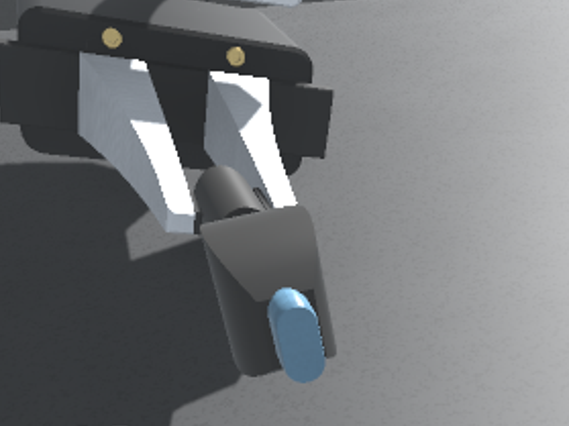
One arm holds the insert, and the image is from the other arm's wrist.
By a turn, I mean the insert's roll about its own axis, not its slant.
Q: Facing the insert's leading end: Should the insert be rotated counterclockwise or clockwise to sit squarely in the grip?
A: Clockwise
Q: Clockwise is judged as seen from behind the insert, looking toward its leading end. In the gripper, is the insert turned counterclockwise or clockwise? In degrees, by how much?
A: Clockwise, 18 degrees
